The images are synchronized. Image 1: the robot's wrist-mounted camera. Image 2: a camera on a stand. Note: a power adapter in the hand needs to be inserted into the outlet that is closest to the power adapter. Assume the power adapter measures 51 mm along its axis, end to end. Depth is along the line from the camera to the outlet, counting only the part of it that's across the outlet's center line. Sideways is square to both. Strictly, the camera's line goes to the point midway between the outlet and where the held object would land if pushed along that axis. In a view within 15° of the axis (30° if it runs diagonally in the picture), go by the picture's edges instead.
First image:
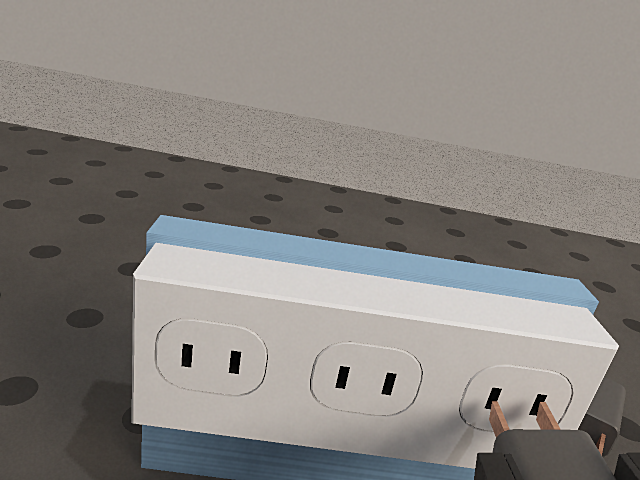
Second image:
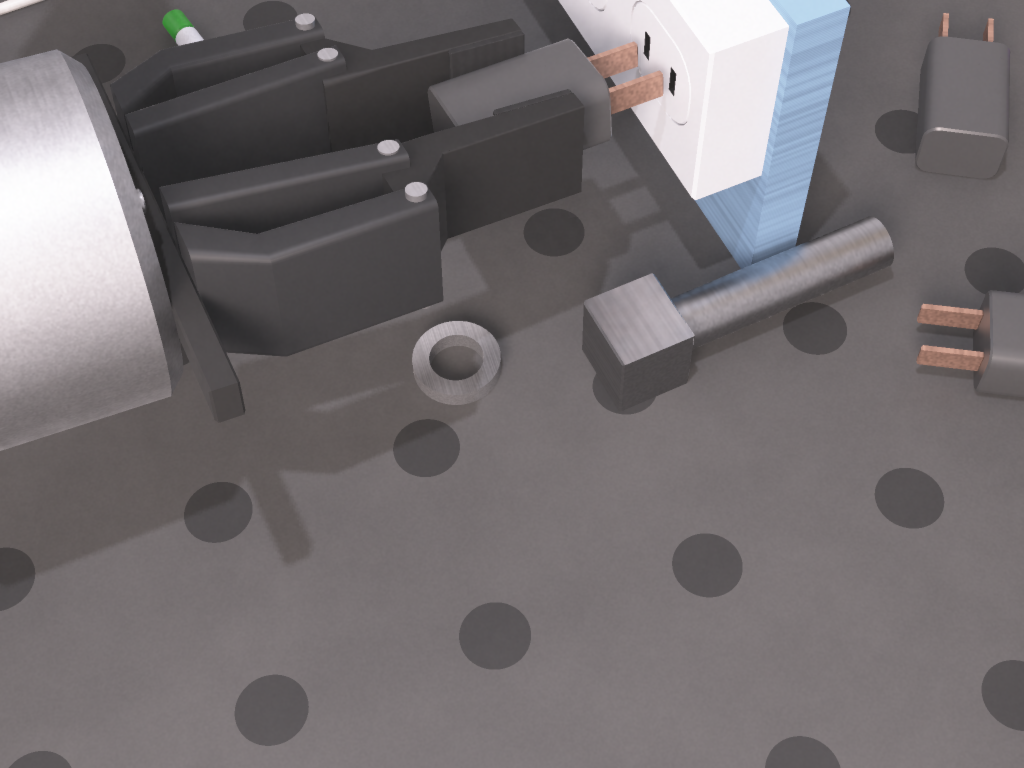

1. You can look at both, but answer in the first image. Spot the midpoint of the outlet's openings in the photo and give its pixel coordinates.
(515, 401)
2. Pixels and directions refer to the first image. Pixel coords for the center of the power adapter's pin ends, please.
(516, 409)
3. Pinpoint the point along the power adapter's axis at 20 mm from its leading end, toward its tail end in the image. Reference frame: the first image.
(545, 471)
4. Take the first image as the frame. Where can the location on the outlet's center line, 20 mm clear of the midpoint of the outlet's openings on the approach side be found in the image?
(543, 461)
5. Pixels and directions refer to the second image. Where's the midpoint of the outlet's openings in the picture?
(659, 63)
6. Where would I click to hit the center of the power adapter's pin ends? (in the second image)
(649, 68)
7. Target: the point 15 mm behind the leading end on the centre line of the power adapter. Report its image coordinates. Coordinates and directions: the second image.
(591, 88)
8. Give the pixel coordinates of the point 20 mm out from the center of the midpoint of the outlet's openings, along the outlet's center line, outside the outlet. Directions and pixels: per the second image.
(582, 91)
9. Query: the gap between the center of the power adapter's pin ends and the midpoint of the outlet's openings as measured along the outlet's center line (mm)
2.4 mm
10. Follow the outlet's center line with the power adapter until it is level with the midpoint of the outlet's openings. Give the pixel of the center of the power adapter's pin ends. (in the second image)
(658, 64)
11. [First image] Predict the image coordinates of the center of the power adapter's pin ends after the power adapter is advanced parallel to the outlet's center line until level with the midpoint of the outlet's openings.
(513, 403)
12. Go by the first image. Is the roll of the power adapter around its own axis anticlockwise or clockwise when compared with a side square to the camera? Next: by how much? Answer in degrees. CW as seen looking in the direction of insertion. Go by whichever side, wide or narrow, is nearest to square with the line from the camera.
clockwise, 27.4°
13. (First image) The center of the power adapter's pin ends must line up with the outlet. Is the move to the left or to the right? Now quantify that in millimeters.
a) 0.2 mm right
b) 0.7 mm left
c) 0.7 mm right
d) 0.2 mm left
c
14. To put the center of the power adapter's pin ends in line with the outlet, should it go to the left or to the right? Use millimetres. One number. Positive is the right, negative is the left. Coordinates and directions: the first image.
0.7
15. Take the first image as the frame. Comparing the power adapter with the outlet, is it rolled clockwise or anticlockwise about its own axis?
anticlockwise
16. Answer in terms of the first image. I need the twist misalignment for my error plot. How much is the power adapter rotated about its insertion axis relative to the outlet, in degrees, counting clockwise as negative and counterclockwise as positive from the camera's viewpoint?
9.3°
